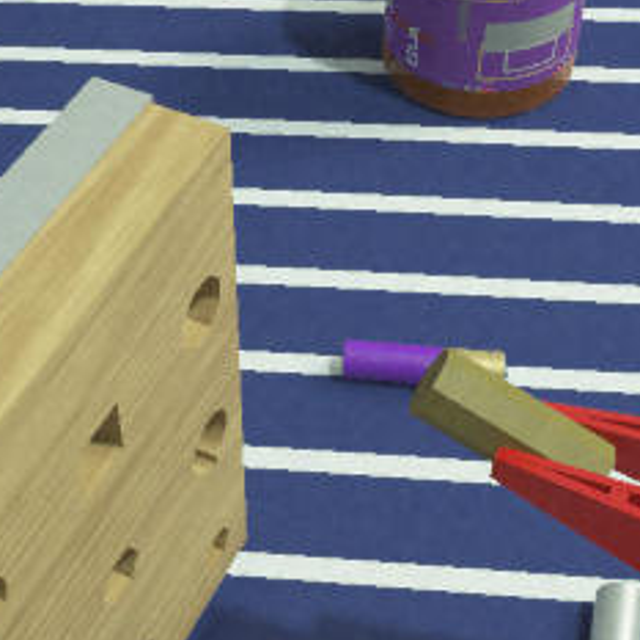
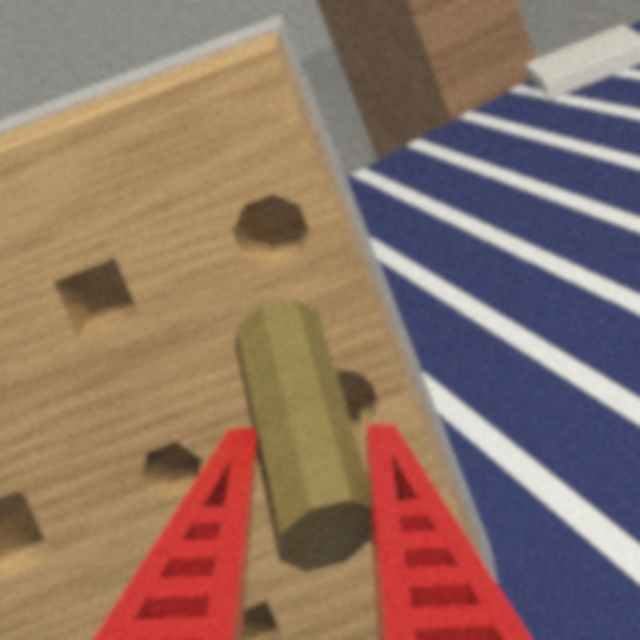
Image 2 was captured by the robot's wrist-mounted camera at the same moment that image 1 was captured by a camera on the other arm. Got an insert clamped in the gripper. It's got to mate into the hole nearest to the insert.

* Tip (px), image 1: (428, 379)
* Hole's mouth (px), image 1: (201, 312)
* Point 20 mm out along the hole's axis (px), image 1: (294, 346)
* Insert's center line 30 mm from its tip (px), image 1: (566, 462)
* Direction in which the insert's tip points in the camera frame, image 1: [-0.86, -0.51, -0.04]
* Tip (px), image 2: (277, 331)
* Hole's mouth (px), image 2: (271, 230)
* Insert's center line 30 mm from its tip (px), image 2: (318, 496)
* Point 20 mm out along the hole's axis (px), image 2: (266, 272)
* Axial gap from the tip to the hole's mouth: 46 mm
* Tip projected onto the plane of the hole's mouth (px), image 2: (285, 223)
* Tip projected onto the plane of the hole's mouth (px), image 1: (209, 299)
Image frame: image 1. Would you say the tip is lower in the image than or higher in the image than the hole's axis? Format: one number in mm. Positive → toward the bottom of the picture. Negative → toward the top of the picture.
-3
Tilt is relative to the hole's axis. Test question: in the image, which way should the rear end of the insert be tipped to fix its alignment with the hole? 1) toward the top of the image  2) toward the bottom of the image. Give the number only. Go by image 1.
1
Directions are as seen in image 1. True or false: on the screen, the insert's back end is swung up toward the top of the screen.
False
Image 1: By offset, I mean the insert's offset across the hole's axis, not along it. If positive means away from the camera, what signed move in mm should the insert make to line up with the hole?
-2 mm
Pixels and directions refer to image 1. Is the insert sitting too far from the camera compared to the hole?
Yes
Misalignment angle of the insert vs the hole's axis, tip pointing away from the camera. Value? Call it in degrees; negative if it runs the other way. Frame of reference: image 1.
-22.3
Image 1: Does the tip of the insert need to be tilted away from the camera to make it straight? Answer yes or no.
yes
